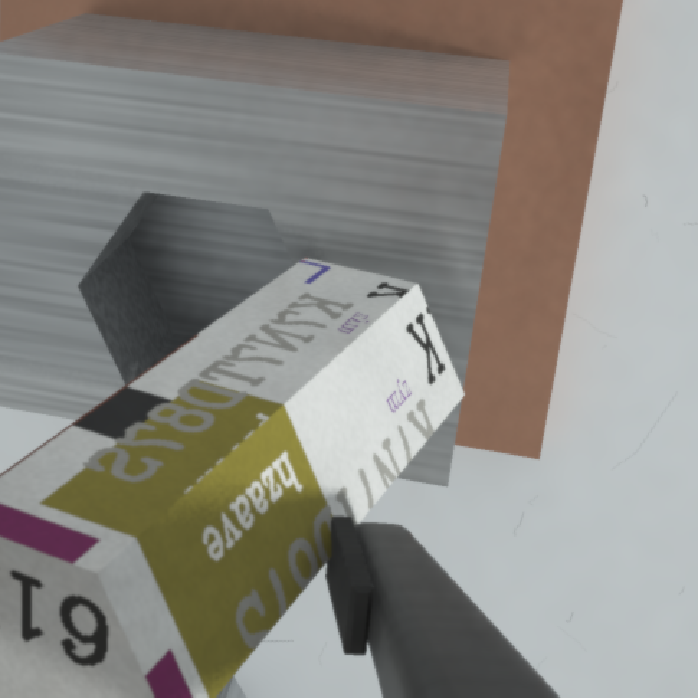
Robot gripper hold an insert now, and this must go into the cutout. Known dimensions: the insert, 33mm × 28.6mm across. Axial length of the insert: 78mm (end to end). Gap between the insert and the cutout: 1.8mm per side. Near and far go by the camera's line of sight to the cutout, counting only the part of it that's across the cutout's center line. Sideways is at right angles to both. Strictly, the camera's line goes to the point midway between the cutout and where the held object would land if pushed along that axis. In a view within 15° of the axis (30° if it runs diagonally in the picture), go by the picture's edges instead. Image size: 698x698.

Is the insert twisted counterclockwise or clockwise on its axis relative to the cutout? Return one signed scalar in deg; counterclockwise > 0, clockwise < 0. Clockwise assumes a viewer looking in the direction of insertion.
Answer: 1

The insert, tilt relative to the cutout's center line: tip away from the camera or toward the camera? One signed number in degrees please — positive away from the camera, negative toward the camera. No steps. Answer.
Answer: -9

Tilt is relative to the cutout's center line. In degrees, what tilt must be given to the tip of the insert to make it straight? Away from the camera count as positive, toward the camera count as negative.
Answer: +9°

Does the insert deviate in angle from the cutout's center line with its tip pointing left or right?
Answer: Right

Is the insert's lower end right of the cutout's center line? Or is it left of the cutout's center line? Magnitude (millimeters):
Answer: 24 mm right

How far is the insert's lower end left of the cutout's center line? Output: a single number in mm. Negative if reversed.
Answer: -24
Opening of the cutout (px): (196, 304)
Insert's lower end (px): (351, 364)
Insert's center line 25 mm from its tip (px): (273, 437)
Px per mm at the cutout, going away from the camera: 6.2
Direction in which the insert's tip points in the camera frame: [0.49, -0.30, 0.82]
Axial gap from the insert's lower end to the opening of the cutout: 6 mm
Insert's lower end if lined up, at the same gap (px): (186, 318)
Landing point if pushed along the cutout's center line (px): (356, 348)
